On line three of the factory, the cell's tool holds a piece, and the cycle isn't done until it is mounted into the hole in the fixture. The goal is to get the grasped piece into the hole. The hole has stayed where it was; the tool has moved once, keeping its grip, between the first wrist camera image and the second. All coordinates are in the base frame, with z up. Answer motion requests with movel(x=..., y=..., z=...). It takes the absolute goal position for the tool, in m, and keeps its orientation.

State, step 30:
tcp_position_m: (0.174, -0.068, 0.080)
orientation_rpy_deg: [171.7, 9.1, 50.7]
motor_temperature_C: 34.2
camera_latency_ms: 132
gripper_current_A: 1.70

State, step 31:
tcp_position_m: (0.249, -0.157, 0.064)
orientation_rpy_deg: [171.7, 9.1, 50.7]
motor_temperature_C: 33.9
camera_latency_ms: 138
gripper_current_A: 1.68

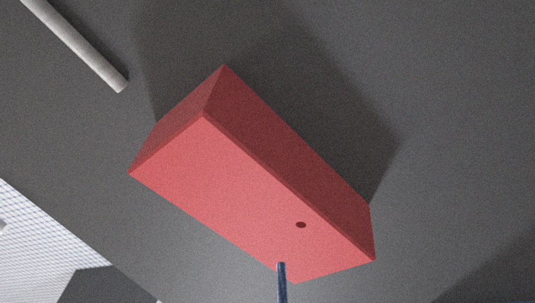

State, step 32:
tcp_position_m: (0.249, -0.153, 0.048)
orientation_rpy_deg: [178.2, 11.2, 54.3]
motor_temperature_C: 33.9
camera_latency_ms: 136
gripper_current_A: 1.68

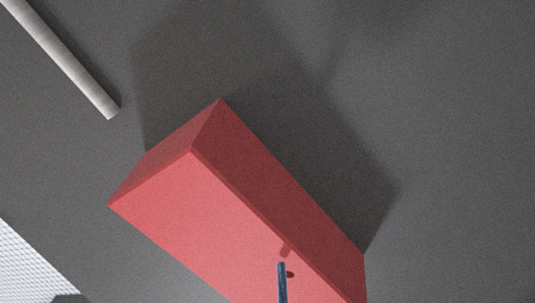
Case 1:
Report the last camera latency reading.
136 ms
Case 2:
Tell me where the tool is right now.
(0.249, -0.153, 0.048)
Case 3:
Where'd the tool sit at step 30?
(0.174, -0.068, 0.080)
